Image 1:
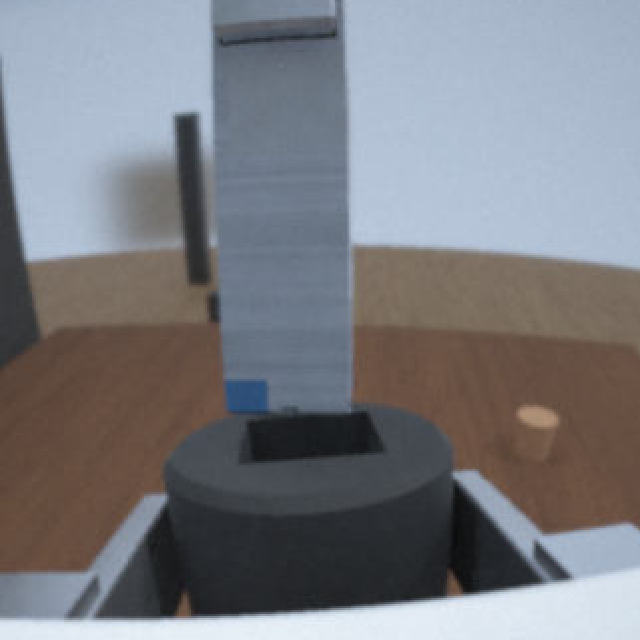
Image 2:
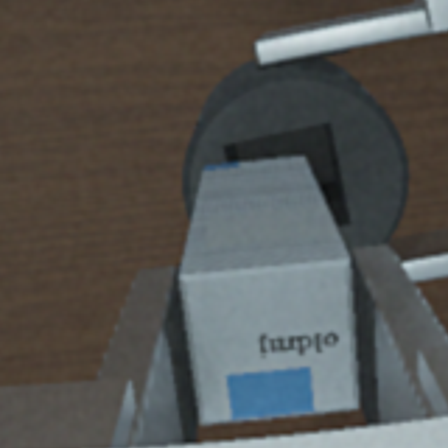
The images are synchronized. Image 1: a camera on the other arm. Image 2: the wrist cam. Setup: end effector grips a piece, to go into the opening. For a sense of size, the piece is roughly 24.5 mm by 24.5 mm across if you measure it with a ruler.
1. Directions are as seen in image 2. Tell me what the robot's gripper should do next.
Swing the piece's tail end 3 degrees away from the camera, pivoting on its tip. Roll it 7 degrees counterclockwise, as seen from its tail end. Shift the piece 8 mm right and 4 mm towards the camera. Then slide it straight in.
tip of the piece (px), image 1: (294, 397)
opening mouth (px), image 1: (309, 434)
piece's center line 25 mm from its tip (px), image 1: (291, 283)
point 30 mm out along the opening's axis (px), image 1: (298, 289)
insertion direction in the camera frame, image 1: [0.08, 0.94, 0.35]
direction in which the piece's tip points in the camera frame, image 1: [0.02, 0.93, 0.37]
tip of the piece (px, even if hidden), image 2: (258, 208)
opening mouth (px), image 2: (288, 185)
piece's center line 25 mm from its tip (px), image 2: (261, 236)
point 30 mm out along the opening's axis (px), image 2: (293, 222)
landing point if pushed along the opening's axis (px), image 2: (258, 201)
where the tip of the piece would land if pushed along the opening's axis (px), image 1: (296, 423)
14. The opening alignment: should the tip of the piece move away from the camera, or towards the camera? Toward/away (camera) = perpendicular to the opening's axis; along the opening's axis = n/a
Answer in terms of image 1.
towards
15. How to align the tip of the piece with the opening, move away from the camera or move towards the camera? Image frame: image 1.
towards
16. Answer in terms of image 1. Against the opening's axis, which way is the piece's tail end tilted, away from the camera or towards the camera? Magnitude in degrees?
2 degrees towards
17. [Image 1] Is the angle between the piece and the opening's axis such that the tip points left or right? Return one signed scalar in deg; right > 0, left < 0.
-3
